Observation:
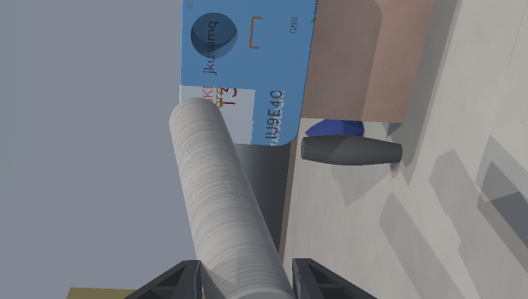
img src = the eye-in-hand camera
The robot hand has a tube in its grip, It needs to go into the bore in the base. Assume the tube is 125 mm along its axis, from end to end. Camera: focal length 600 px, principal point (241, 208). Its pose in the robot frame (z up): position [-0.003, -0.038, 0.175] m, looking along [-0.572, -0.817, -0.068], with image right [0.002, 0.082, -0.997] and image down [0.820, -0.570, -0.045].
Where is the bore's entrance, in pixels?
(214, 36)
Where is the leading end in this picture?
(196, 122)
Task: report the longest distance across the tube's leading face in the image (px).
54 px
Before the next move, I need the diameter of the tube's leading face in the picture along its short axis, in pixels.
49 px
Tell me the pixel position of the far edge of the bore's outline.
(212, 58)
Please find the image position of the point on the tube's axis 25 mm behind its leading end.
(204, 148)
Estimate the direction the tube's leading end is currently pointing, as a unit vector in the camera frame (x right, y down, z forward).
[-0.18, -0.52, 0.83]
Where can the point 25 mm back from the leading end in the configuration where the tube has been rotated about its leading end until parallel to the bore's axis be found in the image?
(194, 152)
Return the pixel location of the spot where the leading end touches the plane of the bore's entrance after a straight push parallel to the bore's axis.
(200, 54)
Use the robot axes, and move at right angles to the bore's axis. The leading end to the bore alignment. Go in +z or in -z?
-z
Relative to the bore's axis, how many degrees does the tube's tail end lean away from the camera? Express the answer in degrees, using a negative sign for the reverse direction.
-4
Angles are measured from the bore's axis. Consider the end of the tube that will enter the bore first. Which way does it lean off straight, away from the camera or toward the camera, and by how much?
Away from the camera, 4°
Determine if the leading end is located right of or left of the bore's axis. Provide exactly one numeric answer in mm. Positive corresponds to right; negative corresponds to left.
-6.5
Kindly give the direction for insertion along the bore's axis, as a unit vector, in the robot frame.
[-0.94, -0.35, 0.00]
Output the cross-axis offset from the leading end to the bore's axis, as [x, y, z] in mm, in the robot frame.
[-3.6, 9.9, -6.5]
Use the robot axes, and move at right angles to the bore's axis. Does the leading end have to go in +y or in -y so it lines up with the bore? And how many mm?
+y, 9.9 mm
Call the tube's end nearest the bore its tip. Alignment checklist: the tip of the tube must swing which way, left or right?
right
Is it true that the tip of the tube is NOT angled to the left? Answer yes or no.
no
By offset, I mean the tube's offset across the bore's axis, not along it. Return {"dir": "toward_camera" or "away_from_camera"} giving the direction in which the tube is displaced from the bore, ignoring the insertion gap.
{"dir": "away_from_camera"}
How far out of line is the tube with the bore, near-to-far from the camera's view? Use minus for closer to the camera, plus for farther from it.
+10.5 mm
